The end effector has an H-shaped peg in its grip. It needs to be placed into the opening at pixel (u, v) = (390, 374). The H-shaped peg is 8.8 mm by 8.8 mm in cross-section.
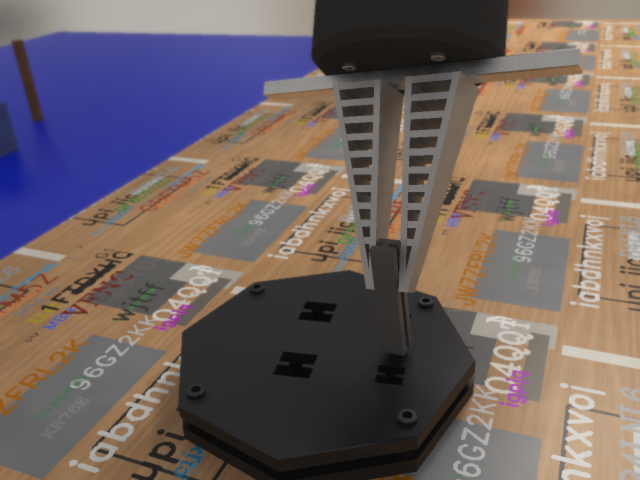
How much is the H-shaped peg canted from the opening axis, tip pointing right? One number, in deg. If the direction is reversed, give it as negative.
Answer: 5.3

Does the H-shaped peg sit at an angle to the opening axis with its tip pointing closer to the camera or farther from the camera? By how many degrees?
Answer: Closer, 0.7 deg

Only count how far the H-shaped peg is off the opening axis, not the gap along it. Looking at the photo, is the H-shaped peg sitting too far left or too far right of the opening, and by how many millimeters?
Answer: Too far right, 3 mm

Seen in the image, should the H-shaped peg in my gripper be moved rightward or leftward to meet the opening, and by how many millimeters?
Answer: Leftward, 3 mm

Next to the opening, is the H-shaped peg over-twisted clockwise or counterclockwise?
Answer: clockwise

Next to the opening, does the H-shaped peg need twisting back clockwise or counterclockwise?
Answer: counterclockwise

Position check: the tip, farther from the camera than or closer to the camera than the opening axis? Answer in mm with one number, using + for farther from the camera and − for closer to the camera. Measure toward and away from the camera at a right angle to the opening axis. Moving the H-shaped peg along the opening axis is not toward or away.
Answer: 13

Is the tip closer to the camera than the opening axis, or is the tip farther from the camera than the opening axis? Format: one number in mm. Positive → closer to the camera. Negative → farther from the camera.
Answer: -13

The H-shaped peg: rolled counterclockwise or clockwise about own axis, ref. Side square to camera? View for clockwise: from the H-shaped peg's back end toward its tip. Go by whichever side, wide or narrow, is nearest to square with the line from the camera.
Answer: Clockwise

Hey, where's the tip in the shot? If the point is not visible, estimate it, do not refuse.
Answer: [397, 346]

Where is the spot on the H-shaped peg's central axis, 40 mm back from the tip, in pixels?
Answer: [386, 254]

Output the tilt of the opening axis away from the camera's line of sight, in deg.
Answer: 50.3 deg

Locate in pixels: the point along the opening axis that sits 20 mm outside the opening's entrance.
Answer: [389, 329]

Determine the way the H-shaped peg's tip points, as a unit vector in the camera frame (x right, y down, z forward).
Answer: [0.14, 0.89, 0.44]

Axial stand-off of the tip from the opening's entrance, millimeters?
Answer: 3 mm

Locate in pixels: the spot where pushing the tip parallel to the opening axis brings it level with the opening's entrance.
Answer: [397, 352]

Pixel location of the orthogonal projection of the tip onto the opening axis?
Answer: [390, 369]
